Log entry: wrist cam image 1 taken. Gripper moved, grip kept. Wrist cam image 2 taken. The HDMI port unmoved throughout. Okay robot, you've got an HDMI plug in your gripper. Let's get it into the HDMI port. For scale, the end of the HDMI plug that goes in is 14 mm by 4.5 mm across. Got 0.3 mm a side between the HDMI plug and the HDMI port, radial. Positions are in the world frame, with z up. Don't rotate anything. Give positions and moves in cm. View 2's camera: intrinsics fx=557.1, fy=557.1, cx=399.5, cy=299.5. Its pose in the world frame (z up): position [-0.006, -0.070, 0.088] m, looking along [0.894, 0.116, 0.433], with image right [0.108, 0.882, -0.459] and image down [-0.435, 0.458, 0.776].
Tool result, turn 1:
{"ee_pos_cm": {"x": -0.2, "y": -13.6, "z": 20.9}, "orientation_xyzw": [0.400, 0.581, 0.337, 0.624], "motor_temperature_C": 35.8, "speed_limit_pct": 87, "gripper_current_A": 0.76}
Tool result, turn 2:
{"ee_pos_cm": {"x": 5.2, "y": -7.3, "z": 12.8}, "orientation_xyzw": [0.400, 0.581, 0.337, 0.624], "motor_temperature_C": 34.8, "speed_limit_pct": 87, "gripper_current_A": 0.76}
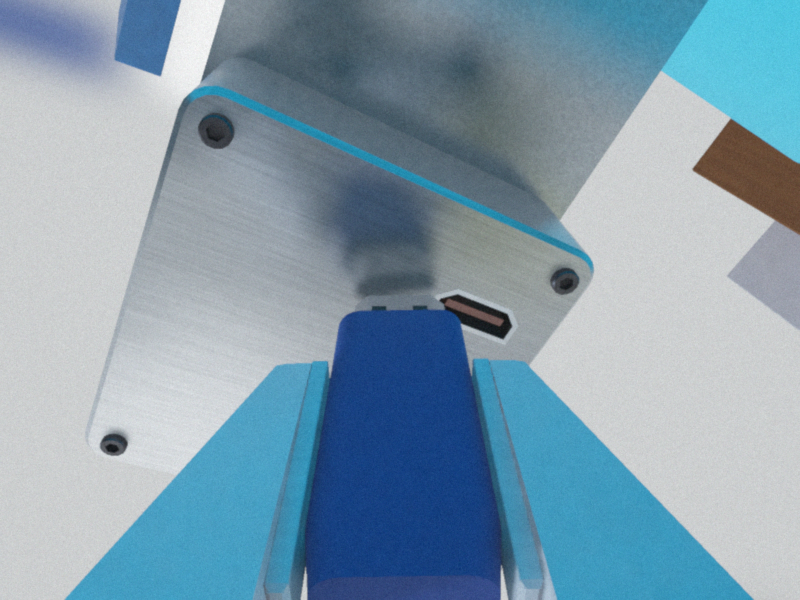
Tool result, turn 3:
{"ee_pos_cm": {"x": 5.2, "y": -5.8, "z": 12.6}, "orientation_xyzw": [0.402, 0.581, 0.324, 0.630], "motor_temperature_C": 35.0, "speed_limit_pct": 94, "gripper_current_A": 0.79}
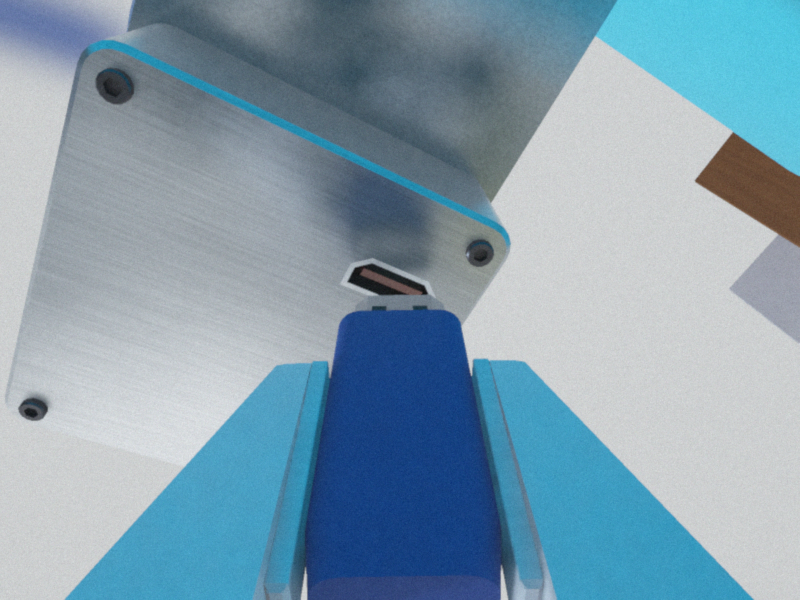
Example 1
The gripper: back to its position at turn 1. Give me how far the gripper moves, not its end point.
{"x": -5.4, "y": -7.8, "z": 8.3}

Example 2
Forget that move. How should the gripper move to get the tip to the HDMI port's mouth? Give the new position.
{"x": 5.9, "y": -6.0, "z": 12.7}
